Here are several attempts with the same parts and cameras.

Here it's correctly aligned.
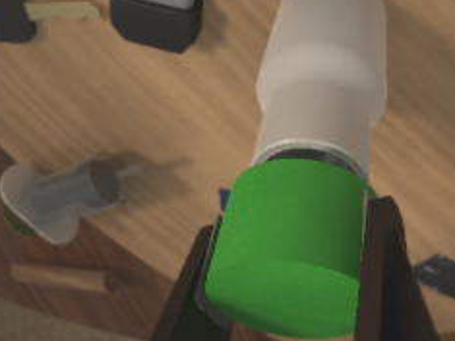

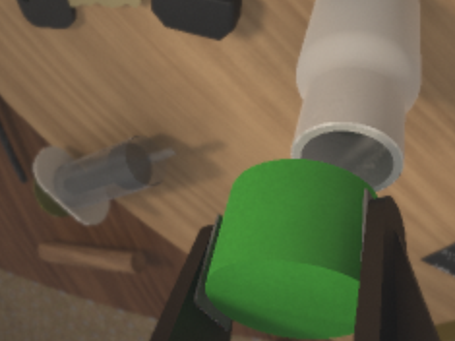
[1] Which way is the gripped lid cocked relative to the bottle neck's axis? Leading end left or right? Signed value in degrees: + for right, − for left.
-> -3

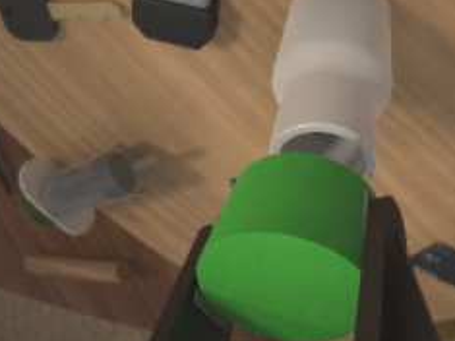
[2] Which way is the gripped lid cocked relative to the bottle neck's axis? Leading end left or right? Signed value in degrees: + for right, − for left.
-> 5

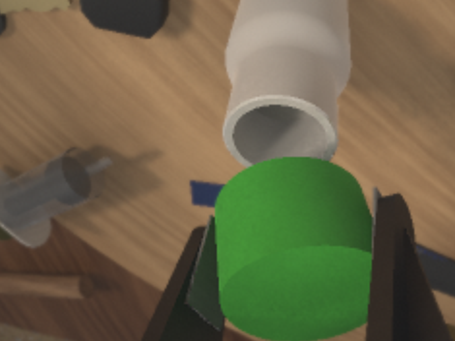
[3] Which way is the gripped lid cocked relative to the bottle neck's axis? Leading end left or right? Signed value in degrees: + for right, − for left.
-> -10

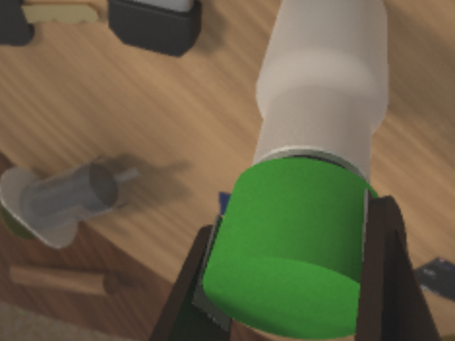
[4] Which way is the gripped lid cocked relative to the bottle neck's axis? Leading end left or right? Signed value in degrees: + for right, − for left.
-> 3

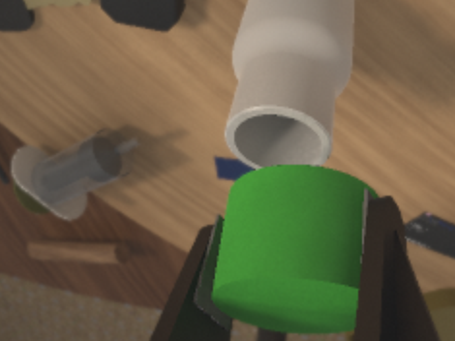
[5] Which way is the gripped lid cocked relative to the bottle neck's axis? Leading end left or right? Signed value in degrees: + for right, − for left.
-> -2

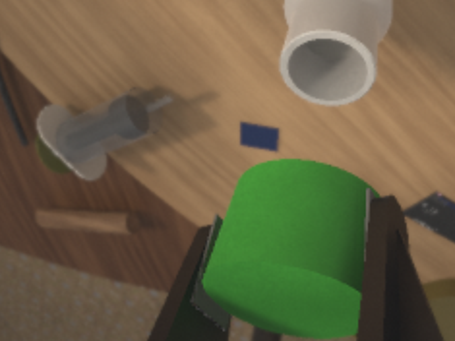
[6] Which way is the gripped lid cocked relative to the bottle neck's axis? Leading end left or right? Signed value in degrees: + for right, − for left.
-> 3

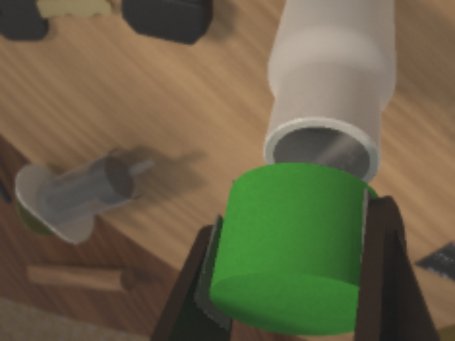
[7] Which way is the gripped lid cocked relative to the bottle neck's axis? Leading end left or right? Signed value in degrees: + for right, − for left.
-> -2
